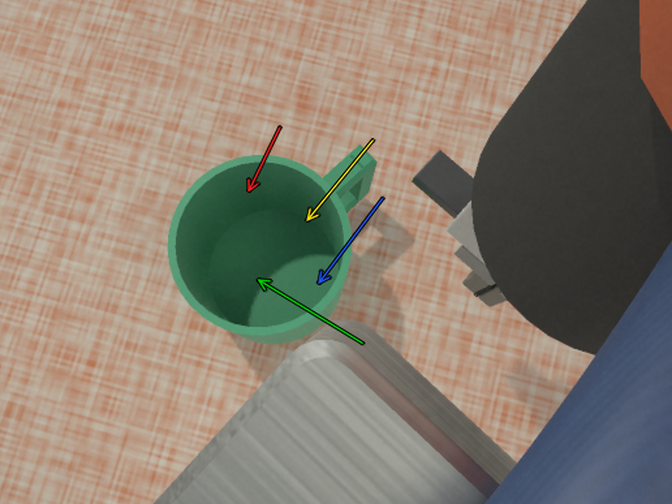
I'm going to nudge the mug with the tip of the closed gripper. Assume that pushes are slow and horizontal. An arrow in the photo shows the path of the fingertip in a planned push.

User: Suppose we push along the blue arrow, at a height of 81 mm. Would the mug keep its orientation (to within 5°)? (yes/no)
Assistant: no
